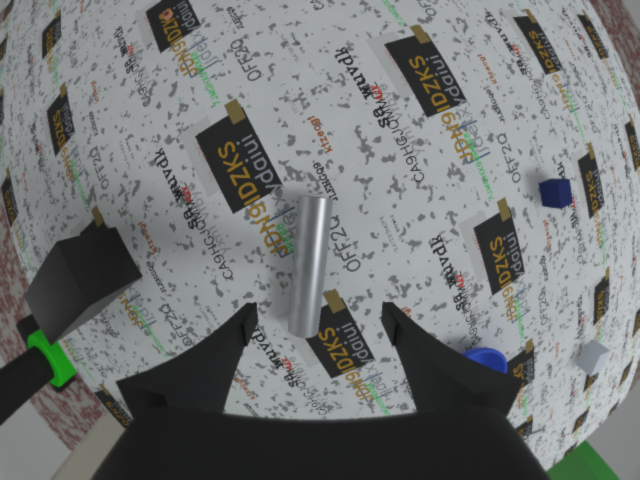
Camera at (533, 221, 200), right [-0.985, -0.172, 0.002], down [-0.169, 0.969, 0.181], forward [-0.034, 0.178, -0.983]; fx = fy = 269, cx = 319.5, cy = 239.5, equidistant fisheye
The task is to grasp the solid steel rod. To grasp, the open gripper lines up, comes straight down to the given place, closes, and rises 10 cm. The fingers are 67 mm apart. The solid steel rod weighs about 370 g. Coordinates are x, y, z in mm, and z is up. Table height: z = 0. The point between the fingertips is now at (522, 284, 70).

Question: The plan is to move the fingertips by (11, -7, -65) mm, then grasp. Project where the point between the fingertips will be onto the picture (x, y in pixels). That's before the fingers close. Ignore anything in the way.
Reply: (306, 263)

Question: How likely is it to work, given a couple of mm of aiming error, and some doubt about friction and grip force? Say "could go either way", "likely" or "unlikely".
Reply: likely
